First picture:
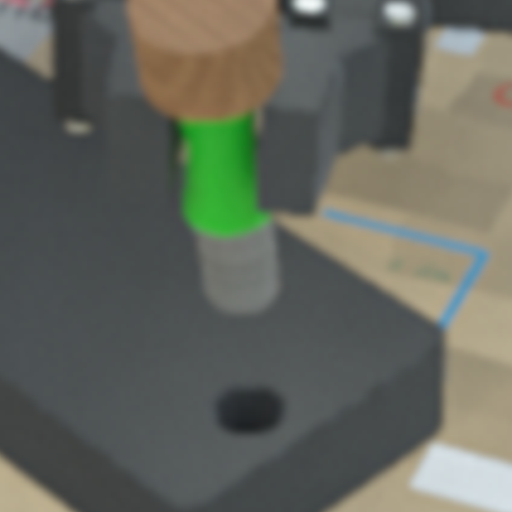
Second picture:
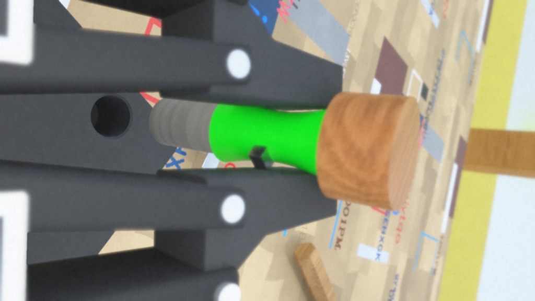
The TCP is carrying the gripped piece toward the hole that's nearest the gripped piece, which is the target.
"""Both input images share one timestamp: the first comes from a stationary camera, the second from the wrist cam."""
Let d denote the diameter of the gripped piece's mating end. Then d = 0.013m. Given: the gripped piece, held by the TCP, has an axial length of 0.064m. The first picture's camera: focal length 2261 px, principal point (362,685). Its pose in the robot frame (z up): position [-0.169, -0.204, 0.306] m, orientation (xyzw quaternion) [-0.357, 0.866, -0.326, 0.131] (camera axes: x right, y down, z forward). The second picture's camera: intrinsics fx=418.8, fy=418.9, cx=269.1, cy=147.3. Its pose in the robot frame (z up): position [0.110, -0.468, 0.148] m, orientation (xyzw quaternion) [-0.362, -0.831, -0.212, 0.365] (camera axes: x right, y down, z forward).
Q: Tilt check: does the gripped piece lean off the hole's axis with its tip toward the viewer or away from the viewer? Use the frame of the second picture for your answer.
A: Toward

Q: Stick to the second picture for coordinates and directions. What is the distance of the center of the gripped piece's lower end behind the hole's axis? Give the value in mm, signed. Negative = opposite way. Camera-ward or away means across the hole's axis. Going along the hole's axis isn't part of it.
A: 0.0

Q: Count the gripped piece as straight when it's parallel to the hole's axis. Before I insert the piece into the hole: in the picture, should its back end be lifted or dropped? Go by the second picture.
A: Lifted

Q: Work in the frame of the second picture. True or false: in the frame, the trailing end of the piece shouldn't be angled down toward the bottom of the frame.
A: True
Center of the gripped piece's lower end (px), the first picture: (242,288)
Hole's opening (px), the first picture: (248,409)
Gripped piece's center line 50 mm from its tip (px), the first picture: (211,72)
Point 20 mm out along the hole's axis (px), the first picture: (244,325)
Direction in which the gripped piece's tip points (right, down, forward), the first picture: [0.05, 0.53, 0.85]
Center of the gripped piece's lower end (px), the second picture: (166,120)
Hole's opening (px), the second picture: (112,116)
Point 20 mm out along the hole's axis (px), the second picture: (148,119)
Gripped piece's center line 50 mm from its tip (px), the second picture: (337,144)
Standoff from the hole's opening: 28.4 mm
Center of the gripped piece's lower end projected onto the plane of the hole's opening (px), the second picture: (112,116)
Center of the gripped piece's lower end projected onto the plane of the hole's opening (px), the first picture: (248,409)

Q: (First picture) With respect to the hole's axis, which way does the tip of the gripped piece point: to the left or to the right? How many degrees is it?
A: Right, 4 deg

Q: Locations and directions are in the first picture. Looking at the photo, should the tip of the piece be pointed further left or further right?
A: It should be pointed further left.
